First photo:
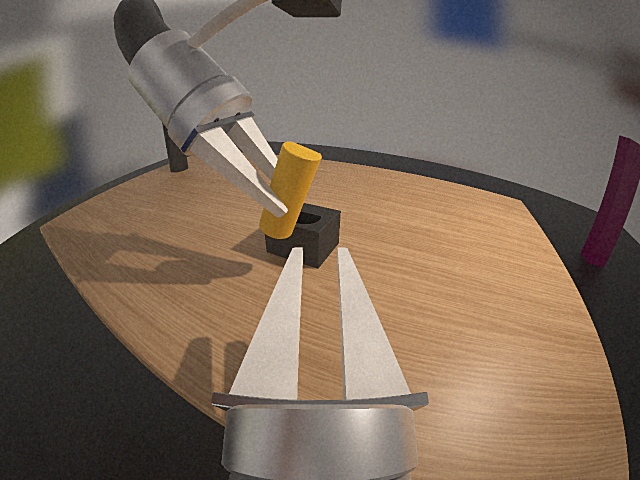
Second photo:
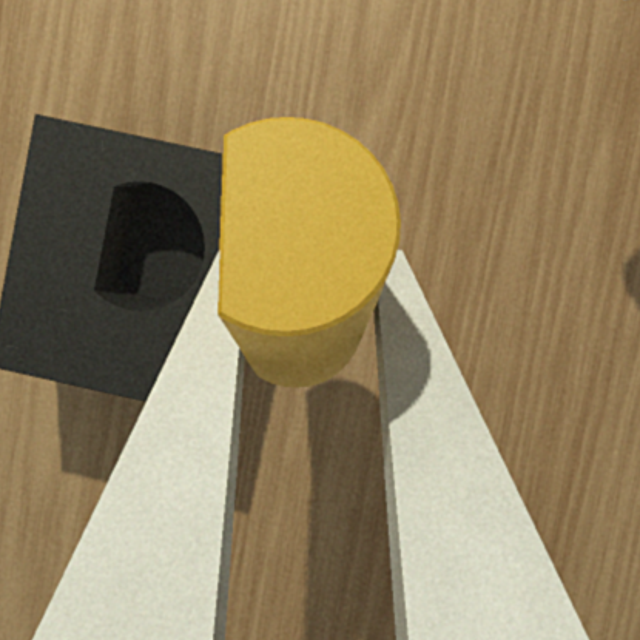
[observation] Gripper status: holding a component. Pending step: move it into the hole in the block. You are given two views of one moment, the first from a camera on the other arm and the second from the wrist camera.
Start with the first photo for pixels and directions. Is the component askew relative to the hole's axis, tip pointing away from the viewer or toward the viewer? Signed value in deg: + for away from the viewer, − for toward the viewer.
10
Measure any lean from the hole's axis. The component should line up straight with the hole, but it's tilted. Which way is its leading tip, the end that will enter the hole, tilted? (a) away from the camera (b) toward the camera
a
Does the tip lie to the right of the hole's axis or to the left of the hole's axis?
Left
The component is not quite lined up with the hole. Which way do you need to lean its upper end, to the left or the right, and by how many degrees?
To the left, 18°
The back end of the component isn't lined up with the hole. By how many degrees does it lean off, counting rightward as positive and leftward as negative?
+18°
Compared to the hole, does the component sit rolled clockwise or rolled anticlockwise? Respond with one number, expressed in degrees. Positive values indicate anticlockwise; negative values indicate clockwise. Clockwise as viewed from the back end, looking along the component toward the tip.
12
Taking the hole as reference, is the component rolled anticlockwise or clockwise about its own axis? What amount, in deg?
Anticlockwise, 12°
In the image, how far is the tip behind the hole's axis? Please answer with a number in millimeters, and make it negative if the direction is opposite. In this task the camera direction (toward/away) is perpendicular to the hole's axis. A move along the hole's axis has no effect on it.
-32.2
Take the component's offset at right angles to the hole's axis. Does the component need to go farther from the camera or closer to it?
Farther from the camera, by 32.2 mm.
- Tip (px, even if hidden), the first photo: (275, 227)
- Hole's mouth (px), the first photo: (305, 216)
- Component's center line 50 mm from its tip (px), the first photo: (290, 183)
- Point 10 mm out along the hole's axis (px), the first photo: (305, 208)
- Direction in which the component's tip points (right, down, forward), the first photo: [-0.35, 0.73, 0.59]
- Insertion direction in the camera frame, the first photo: [-0.02, 0.85, 0.52]
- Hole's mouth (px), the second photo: (140, 246)
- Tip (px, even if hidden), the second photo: (296, 319)
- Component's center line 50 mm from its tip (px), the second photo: (291, 273)
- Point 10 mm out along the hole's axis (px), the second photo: (129, 250)
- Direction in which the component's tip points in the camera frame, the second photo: [0.00, 0.29, 0.96]
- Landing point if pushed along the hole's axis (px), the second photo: (297, 315)
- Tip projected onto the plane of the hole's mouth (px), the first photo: (276, 232)
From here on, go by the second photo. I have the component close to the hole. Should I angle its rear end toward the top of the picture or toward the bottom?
Bottom
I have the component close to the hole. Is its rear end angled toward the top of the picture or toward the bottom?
Top
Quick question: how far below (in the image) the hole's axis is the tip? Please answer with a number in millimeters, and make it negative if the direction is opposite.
17.8
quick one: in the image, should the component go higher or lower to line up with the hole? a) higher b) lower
a
